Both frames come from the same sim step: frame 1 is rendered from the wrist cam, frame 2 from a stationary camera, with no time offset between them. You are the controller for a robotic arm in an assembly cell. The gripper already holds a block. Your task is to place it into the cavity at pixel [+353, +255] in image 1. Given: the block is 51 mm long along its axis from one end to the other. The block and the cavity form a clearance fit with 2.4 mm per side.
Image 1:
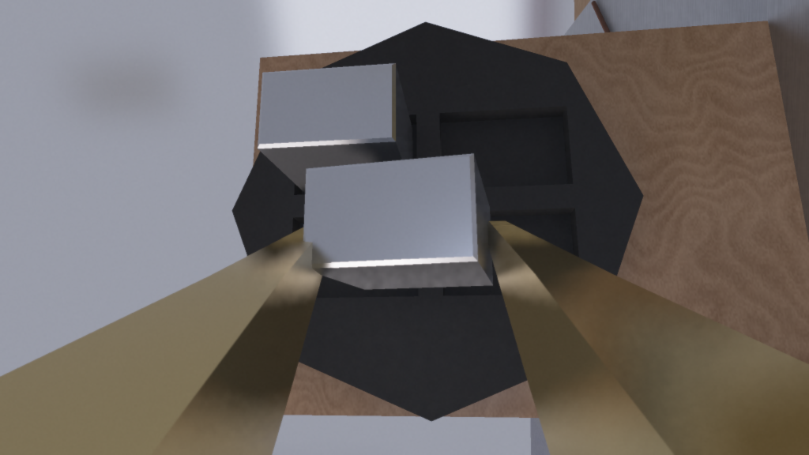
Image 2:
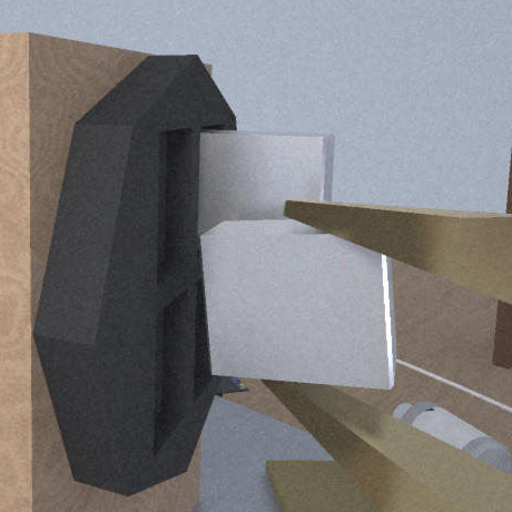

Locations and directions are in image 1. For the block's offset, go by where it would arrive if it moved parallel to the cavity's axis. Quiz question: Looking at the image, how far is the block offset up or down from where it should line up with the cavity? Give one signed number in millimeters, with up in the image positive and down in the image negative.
-0.9 mm
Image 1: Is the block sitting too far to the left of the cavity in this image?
No
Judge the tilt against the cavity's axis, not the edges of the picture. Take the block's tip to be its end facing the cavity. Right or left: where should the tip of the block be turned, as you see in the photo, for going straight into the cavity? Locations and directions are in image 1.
left
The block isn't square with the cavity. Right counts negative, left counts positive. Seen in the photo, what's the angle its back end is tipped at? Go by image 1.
7°
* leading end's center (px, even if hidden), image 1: (426, 249)
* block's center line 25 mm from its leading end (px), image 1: (410, 233)
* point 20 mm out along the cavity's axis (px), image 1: (340, 245)
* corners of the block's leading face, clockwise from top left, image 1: (368, 218), (487, 210), (490, 282), (368, 286)
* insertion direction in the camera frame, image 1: [0.12, 0.22, 0.97]
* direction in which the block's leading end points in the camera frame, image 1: [0.23, 0.22, 0.95]
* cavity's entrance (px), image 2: (175, 202)
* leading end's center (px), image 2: (215, 294)
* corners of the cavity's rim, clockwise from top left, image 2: (159, 131), (192, 127), (188, 263), (156, 286)
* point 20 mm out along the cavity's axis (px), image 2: (237, 207)
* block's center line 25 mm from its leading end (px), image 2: (297, 296)
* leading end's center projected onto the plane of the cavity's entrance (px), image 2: (172, 287)
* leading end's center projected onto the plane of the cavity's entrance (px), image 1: (430, 256)
